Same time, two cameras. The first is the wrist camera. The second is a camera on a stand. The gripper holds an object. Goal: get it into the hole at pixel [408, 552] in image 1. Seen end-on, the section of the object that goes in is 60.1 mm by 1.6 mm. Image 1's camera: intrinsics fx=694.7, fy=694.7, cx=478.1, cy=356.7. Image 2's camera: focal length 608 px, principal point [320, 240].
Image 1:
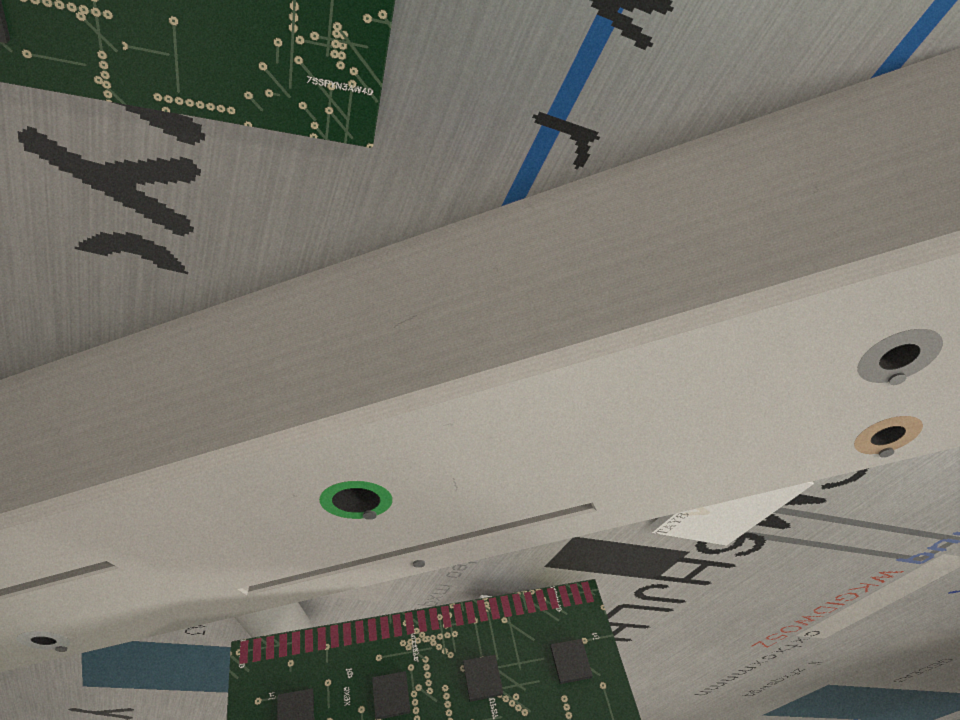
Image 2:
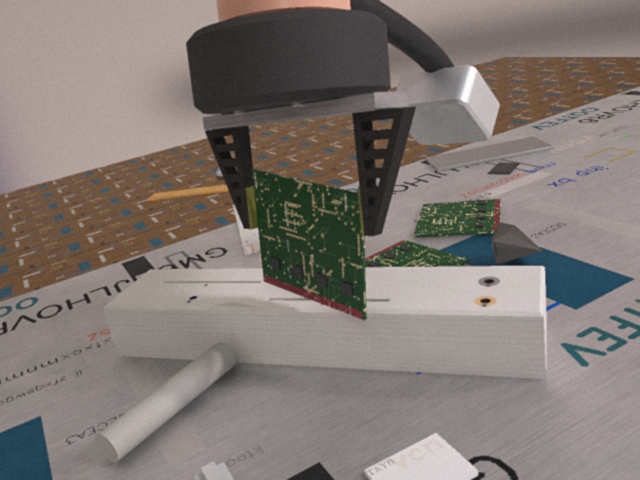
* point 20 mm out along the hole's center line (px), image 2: [318, 260]
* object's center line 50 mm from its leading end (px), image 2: [304, 195]

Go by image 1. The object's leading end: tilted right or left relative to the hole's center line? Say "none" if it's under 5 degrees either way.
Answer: left

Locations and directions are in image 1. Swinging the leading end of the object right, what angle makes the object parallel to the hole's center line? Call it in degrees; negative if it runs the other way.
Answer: +6
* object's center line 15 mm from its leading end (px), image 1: [432, 705]
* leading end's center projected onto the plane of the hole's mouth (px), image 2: [314, 309]
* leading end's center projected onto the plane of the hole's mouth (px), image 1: [419, 579]
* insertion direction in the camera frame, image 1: [-0.07, -0.74, 0.67]

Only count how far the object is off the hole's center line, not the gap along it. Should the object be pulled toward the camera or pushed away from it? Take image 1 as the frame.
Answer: pulled
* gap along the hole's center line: 0.5 cm

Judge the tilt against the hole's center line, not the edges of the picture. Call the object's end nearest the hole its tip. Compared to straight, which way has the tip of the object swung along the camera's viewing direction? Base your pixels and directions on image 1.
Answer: Away from the camera

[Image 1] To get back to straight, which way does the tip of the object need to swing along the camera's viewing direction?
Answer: Toward the camera
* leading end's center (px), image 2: [311, 299]
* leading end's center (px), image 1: [420, 610]
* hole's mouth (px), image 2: [325, 299]

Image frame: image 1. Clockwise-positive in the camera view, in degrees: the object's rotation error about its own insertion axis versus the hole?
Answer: 22°
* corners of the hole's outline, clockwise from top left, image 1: [243, 588], [587, 505], [590, 511], [250, 593]
